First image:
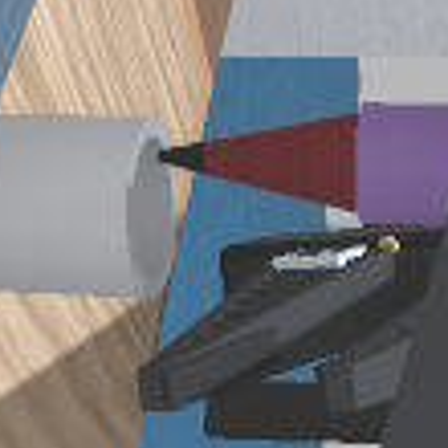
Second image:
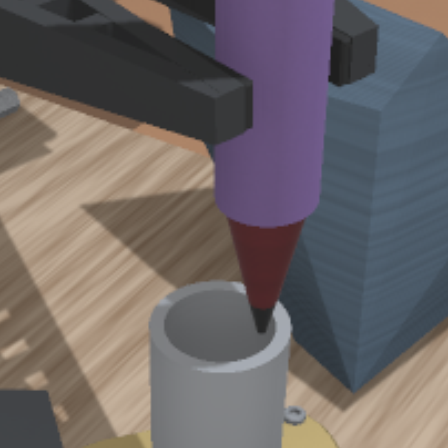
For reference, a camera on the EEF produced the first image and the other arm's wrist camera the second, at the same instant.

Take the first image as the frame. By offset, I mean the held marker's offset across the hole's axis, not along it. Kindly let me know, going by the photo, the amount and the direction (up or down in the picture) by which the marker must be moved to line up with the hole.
Down, 6.3 mm
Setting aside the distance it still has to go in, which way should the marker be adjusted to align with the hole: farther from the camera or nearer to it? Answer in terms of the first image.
Nearer
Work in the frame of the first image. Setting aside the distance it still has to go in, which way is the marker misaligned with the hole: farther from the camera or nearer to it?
Farther
